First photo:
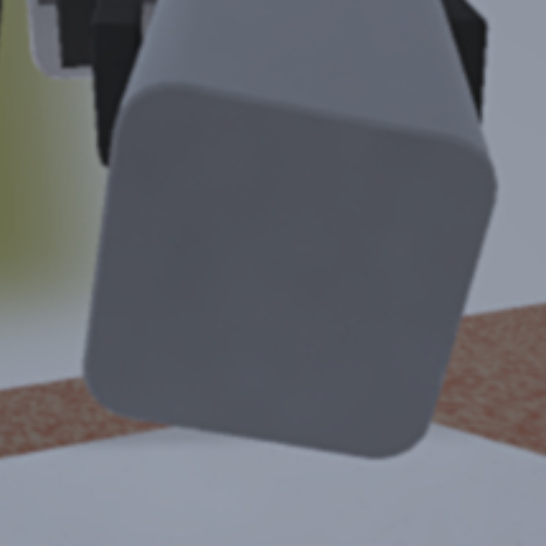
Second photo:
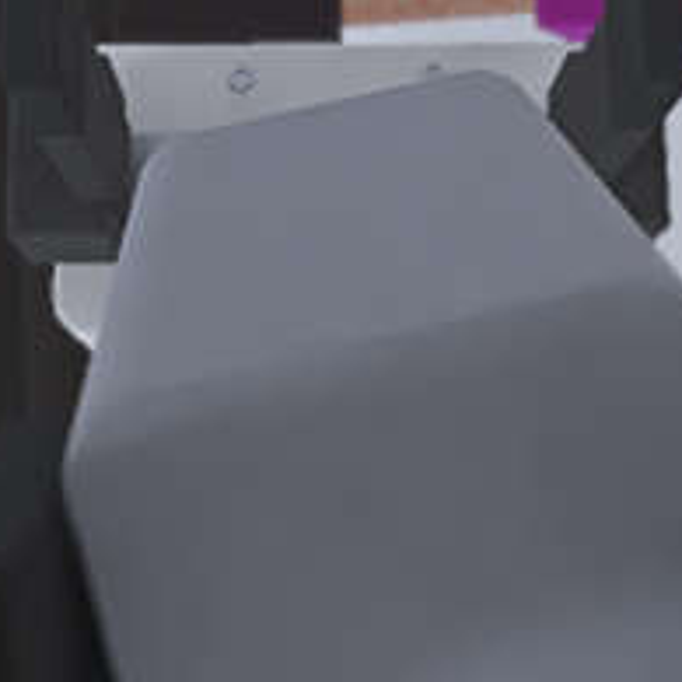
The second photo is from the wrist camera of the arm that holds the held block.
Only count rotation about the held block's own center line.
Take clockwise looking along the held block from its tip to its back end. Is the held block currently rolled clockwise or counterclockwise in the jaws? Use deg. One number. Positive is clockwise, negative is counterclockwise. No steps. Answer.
10.7
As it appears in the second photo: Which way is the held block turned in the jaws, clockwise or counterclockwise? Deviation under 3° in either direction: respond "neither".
counterclockwise
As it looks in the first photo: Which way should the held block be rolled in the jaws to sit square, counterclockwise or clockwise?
counterclockwise
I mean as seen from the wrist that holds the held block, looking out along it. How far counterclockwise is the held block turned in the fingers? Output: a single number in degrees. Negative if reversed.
10.7
